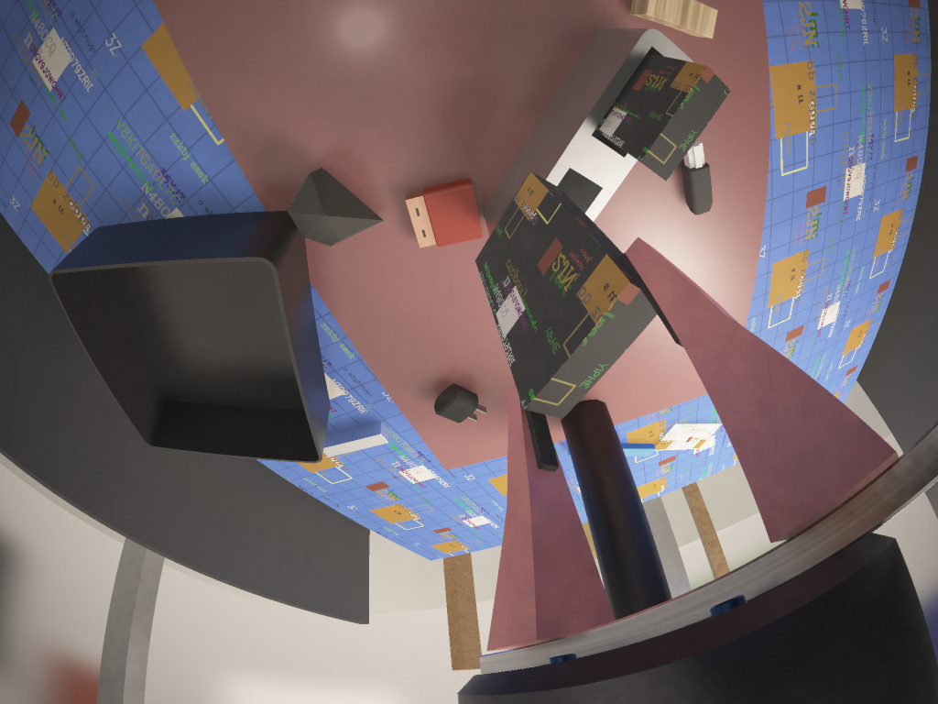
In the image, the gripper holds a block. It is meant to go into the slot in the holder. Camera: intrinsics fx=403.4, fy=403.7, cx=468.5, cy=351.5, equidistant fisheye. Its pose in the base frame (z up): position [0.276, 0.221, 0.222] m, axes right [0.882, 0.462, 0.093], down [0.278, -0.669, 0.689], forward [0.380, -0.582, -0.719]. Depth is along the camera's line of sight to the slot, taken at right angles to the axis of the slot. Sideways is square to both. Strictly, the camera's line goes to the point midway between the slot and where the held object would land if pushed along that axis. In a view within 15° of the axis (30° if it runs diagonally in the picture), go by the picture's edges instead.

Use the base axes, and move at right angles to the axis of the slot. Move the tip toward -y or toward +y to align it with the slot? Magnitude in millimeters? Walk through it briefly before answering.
Move to the right ≈ 16.8 mm, along [0.52, 0.85, 0.00]
Move further from the camera ≈ 17.7 mm, along [0.85, -0.52, 0.00]
y: 16.8 × 0.85 + 17.7 × -0.52 = 5.1 mm
So: +y, 5.1 mm

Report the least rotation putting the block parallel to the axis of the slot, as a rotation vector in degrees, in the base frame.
[3, -2, 0]

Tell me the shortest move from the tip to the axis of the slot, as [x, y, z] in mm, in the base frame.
[23.9, 5.0, 0.0]

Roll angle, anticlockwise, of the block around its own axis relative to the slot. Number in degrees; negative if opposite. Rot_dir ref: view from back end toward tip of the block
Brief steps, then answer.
Across its tip, its midline runs from (489, 266) to (544, 179)
Matched to the slot, that would run from (490, 266) to (543, 178)
So it's rolled about 1° clockwise
So: -1

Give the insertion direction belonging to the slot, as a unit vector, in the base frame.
[0.00, 0.00, -1.00]

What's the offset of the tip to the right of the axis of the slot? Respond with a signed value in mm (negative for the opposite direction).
-16.8

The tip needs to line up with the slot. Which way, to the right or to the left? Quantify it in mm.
Right, 16.8 mm

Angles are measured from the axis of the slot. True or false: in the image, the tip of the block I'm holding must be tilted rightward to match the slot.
True

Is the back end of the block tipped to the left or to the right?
right

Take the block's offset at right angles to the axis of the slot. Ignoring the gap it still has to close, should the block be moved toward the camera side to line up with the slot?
No

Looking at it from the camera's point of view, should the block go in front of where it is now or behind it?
behind

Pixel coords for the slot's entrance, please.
(557, 220)

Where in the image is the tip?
(516, 223)

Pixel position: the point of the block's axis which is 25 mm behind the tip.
(532, 251)

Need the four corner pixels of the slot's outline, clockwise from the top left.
(569, 167), (603, 188), (545, 269), (512, 254)

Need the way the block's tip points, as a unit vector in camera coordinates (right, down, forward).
[-0.15, -0.66, 0.74]

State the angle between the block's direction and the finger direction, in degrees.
4°

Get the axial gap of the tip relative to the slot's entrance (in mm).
16.8 mm

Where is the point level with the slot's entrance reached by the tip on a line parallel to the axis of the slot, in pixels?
(508, 208)
